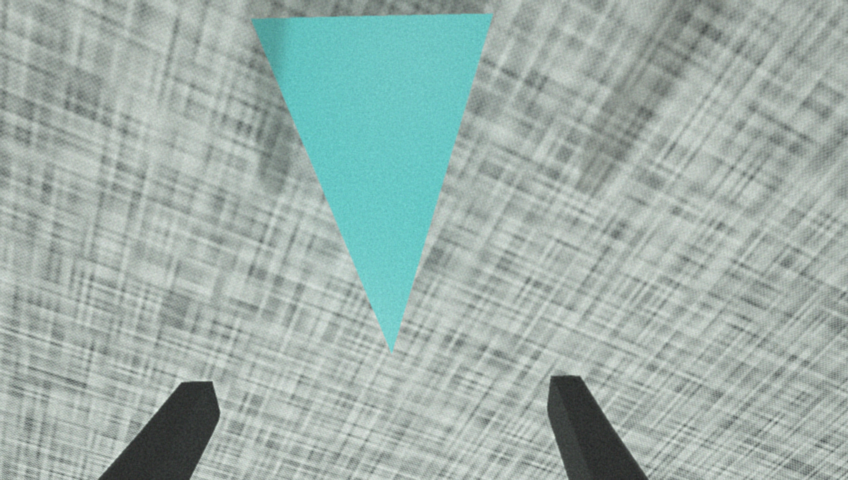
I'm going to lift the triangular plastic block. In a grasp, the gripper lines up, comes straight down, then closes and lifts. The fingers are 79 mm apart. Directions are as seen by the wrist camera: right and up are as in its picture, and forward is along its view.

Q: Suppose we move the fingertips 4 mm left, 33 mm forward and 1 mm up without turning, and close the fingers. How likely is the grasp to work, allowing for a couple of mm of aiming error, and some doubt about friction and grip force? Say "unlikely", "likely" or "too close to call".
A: unlikely
